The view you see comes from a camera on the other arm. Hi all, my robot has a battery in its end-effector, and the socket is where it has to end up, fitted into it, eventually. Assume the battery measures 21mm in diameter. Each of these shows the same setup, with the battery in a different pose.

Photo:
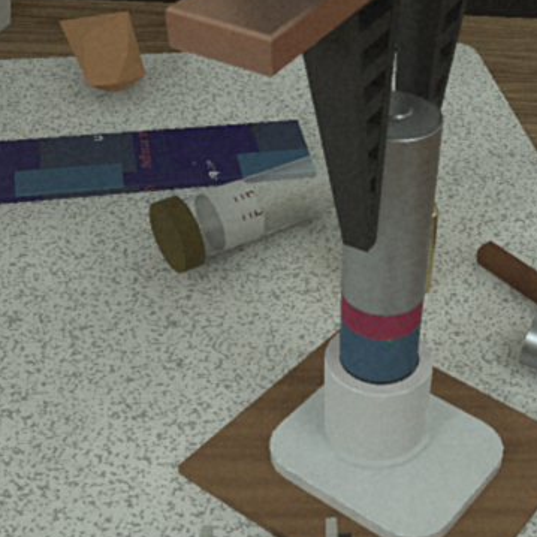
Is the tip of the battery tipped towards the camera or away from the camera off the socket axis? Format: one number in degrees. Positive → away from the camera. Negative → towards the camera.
0

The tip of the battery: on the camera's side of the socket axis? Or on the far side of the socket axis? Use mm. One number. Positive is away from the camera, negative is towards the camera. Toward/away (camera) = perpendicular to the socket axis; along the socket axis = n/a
-0.1

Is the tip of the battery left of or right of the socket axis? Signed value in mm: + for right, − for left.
-0.2
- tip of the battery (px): x=378, y=355
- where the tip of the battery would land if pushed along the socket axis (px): x=378, y=356

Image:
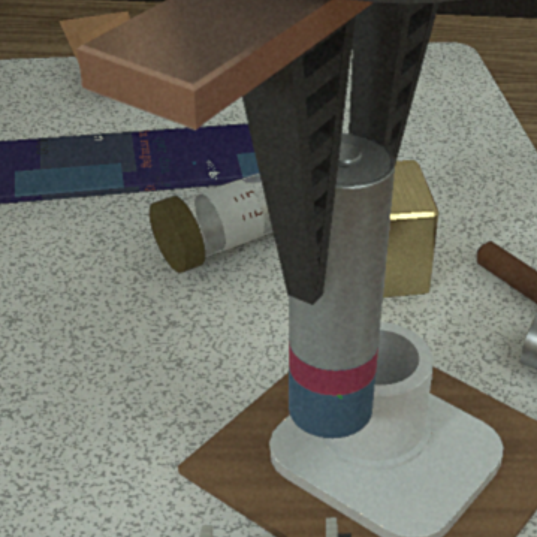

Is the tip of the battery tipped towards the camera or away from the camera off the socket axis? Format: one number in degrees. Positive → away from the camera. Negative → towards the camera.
-2

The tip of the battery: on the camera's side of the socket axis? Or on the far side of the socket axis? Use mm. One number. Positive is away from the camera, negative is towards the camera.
-21.2

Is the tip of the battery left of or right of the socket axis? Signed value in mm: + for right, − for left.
-12.0
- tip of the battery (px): x=330, y=409
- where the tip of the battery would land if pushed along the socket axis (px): x=330, y=411

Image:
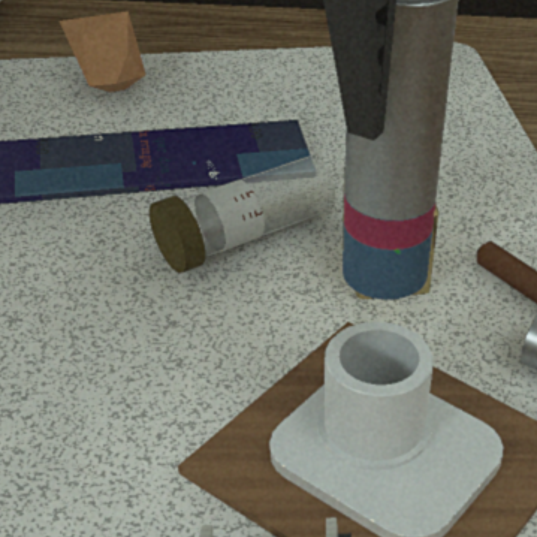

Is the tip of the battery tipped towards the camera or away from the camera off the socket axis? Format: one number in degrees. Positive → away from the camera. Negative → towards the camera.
0

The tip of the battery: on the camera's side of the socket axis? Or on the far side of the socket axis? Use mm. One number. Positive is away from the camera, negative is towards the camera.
0.0

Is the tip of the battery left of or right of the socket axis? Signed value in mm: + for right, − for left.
0.0
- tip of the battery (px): x=385, y=273
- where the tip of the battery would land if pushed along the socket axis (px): x=379, y=356

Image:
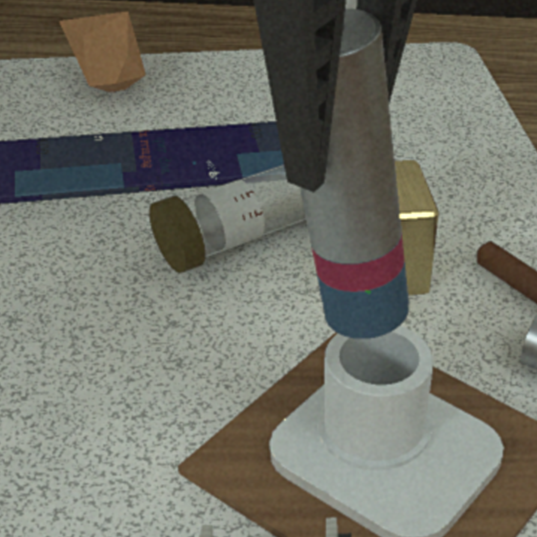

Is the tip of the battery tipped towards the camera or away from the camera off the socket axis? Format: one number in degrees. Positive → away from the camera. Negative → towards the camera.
1

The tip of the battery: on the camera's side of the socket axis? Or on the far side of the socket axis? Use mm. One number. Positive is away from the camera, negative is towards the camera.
-6.9

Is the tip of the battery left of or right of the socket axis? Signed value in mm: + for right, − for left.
-3.9
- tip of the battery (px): x=367, y=311
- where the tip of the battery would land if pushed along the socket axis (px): x=363, y=373

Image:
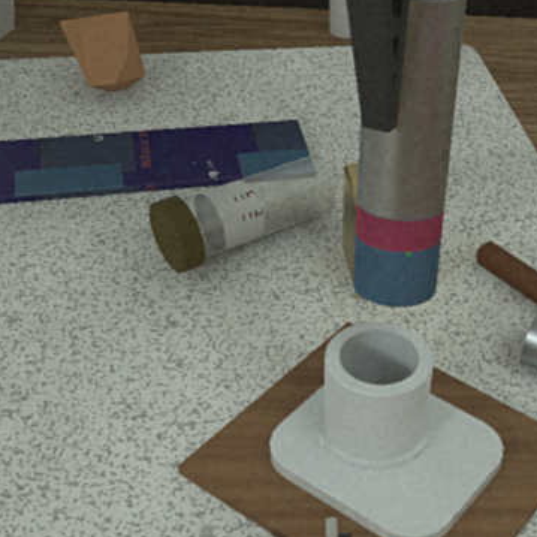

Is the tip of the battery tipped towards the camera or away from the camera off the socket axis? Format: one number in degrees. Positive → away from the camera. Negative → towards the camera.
-11

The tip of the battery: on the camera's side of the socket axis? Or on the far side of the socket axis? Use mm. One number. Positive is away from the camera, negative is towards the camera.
2.1

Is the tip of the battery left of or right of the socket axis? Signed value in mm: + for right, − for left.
2.6
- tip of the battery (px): x=394, y=287
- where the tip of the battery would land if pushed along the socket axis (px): x=389, y=352

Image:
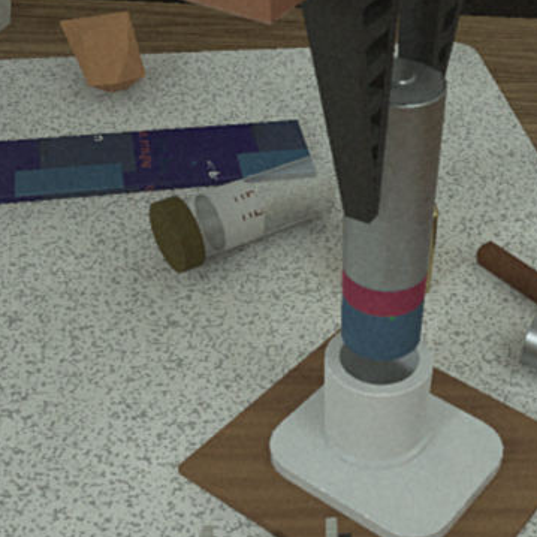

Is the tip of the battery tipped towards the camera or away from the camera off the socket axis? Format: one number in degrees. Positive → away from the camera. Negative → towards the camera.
0

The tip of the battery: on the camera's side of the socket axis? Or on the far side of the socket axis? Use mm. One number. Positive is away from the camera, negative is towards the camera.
0.0

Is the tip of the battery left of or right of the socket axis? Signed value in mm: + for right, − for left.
0.0
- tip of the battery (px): x=380, y=334
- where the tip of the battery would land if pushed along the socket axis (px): x=379, y=356

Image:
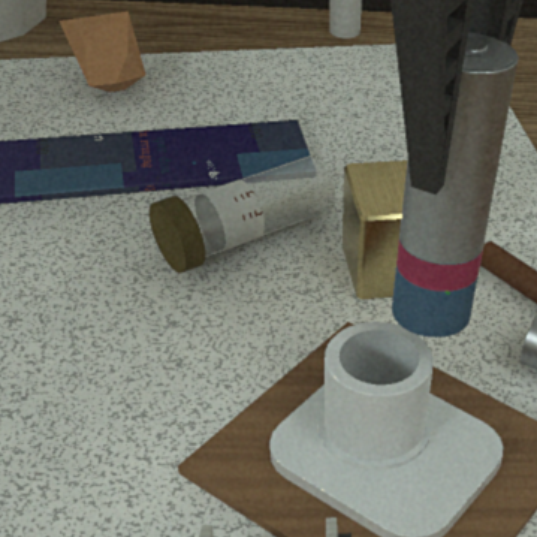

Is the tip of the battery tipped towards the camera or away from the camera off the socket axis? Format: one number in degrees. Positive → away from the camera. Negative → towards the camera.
-3

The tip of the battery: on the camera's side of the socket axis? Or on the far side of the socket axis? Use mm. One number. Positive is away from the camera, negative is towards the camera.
6.4

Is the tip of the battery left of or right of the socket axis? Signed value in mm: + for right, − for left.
12.6
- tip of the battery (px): x=431, y=313
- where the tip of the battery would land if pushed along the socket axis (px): x=427, y=345

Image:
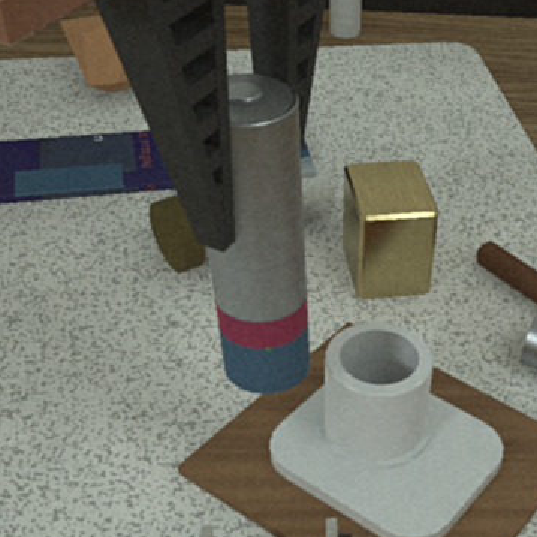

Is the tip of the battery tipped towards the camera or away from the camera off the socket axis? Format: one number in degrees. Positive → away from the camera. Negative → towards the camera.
-1

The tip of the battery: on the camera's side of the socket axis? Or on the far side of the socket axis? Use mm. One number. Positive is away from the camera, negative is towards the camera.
-14.9

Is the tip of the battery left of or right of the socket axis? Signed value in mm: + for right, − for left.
-28.7
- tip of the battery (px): x=267, y=365
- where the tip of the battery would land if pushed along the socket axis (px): x=269, y=394
